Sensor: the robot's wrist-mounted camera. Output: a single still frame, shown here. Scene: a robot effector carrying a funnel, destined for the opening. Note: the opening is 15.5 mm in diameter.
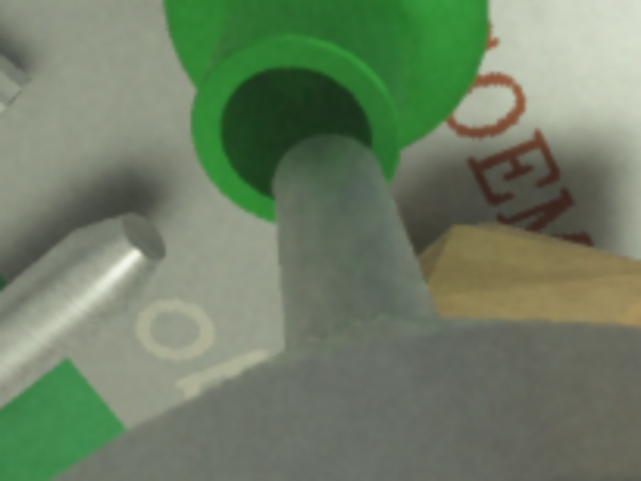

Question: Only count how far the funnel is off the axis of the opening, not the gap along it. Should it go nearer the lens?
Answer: Yes

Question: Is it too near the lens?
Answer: No

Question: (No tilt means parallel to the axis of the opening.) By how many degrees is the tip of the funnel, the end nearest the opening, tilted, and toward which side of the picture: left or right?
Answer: 11° to the left

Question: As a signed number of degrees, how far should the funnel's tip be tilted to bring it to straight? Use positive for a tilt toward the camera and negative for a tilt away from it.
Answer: +4°

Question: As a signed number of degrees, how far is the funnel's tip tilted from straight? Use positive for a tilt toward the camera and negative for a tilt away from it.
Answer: -4°

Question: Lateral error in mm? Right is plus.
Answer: 4.2 mm
